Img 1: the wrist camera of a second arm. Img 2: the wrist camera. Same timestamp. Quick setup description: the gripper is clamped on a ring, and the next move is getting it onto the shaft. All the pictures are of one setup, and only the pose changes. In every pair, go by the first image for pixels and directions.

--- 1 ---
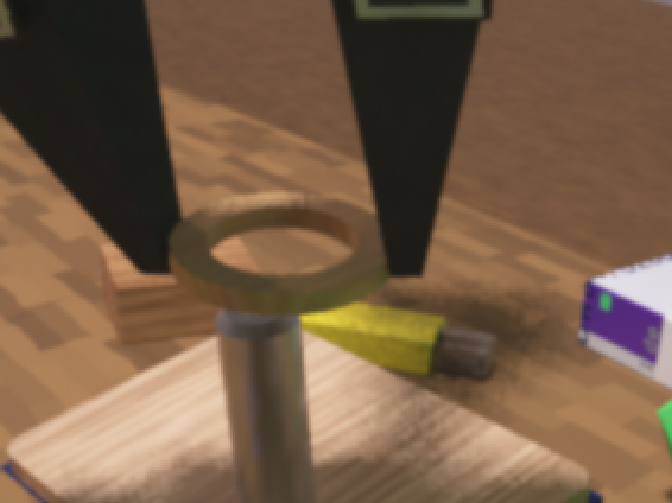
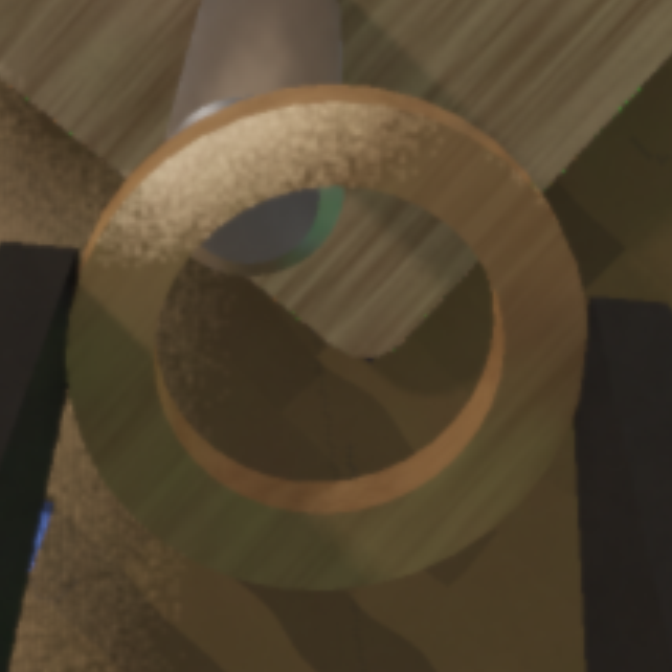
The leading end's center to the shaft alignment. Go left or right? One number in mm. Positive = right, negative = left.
-5

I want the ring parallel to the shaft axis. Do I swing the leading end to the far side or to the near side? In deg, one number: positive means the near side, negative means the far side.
1

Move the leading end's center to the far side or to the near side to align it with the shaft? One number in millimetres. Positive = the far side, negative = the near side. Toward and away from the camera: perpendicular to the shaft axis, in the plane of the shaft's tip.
7
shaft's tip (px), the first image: (256, 308)

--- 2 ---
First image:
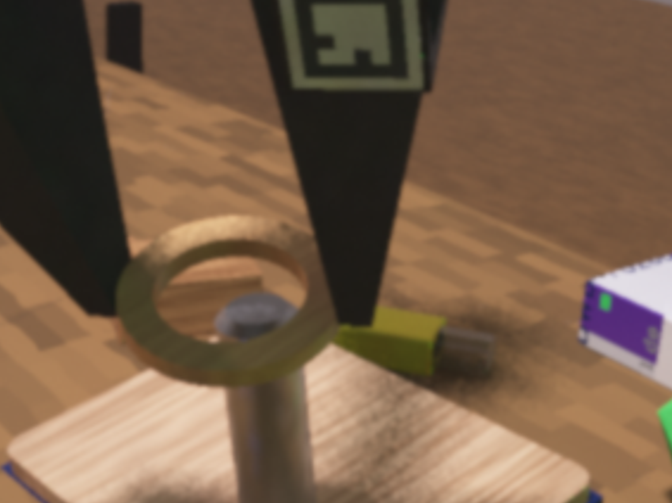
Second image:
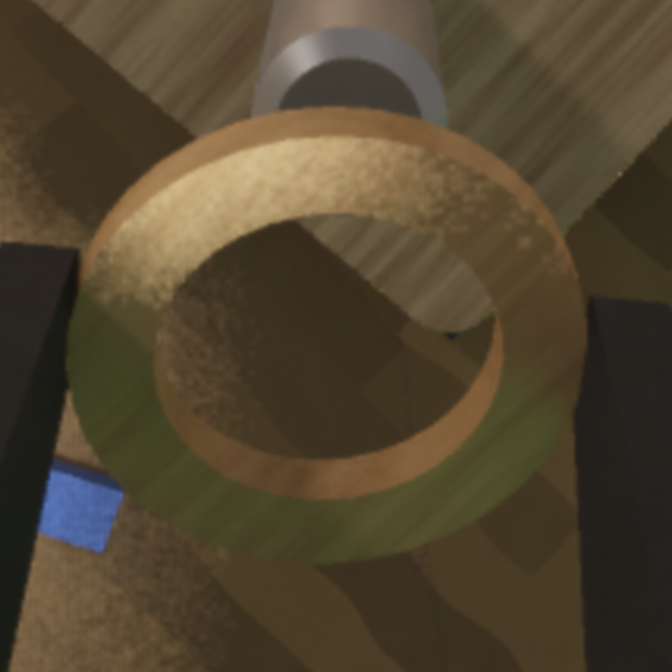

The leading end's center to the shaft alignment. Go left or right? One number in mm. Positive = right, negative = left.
4

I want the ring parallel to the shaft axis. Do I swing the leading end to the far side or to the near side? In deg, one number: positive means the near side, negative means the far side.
14

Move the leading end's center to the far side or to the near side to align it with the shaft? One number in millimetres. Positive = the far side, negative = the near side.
12
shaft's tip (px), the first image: (256, 308)
